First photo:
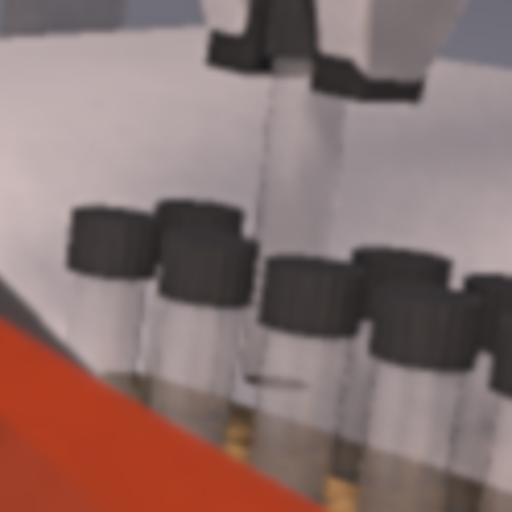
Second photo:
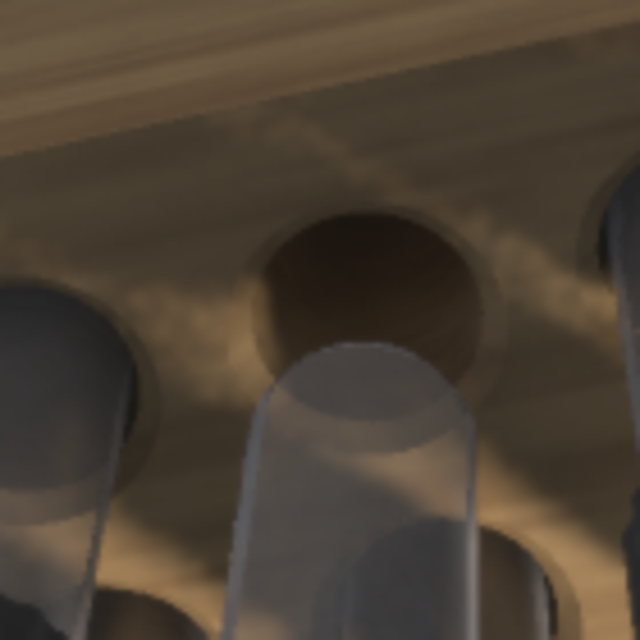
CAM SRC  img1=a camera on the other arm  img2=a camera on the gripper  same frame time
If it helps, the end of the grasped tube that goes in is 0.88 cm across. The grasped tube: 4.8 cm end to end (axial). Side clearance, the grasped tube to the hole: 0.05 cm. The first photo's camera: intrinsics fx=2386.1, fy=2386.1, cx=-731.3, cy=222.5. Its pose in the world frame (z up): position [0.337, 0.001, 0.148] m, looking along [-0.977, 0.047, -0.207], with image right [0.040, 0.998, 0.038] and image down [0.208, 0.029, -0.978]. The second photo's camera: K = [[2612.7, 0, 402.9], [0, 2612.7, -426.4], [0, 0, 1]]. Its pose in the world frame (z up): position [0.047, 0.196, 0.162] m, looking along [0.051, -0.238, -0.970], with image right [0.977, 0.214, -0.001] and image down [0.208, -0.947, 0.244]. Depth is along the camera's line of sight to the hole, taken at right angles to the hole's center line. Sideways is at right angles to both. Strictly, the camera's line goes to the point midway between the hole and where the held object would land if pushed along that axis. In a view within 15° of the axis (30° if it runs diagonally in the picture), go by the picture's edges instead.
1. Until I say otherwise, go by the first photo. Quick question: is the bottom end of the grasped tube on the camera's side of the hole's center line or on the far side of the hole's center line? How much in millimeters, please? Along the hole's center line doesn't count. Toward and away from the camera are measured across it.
0 mm

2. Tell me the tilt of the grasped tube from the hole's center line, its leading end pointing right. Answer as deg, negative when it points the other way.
1

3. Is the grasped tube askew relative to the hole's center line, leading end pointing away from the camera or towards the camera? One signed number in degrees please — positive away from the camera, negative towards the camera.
-1
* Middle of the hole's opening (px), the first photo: (269, 441)
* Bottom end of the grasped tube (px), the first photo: (276, 382)
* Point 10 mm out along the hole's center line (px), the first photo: (279, 363)
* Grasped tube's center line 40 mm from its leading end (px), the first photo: (312, 61)
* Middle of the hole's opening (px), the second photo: (366, 330)
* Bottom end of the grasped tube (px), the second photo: (364, 434)
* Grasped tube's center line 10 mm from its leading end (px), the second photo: (352, 596)
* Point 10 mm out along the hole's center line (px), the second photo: (363, 470)
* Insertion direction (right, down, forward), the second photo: [0.00, -0.24, 0.97]
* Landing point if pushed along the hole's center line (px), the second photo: (366, 331)
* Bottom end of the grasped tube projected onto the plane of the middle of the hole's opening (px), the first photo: (268, 441)
